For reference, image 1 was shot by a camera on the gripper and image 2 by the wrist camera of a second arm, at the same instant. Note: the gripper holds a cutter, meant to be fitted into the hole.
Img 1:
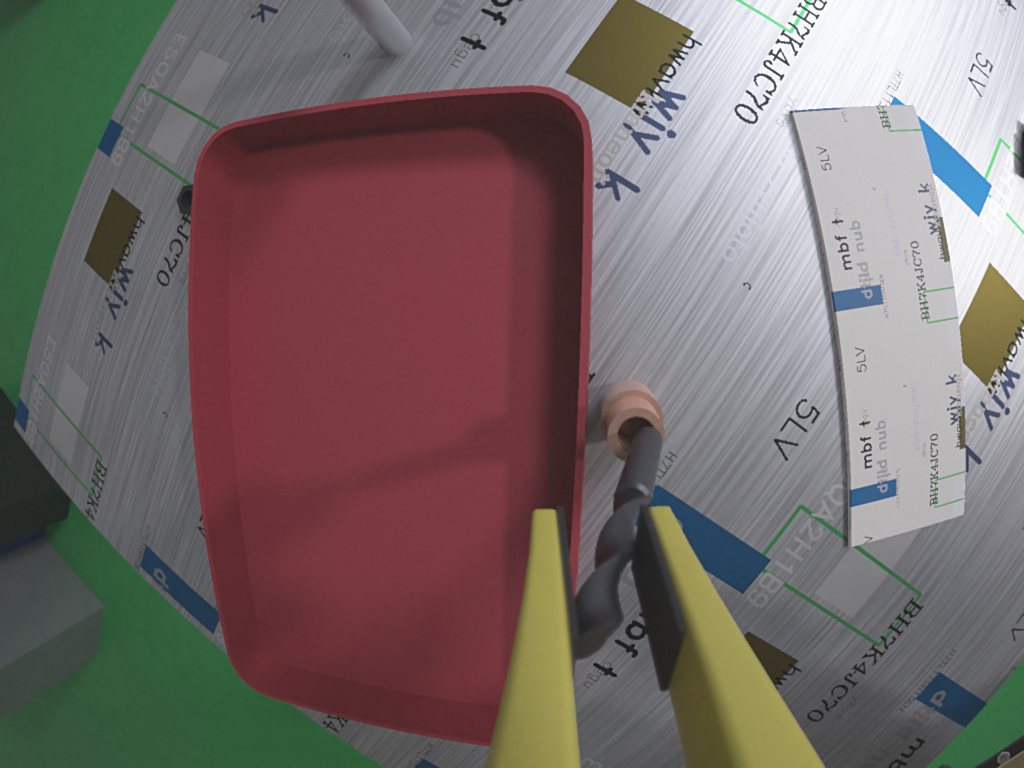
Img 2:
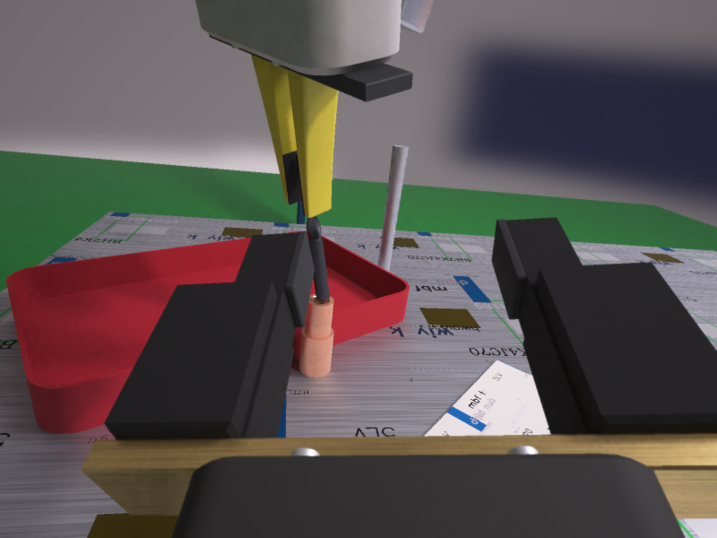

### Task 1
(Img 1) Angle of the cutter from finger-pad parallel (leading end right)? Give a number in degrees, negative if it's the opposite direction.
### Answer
18
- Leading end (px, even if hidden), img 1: (648, 440)
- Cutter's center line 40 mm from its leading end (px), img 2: (314, 233)
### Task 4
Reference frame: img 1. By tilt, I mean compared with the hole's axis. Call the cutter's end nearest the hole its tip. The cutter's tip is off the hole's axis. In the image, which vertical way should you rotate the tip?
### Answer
Down
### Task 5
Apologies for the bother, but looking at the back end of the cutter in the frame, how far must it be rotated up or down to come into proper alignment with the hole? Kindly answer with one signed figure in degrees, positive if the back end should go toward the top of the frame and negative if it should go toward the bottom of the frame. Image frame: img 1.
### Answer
+8°
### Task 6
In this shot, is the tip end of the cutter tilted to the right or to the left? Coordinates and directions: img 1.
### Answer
It's tilted to the right.
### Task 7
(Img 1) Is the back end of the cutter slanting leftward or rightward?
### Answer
It slants leftward.
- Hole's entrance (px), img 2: (320, 299)
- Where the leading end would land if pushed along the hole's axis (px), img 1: (647, 438)
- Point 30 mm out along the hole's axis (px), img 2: (324, 252)
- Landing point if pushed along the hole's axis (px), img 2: (323, 302)
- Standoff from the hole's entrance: 2.0 mm
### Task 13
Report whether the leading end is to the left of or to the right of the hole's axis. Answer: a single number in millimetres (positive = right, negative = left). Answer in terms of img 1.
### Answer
3.2
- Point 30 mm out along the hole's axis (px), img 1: (644, 465)
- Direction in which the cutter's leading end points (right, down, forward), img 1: [0.32, -0.25, 0.92]
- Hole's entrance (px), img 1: (636, 436)
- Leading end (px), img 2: (323, 299)
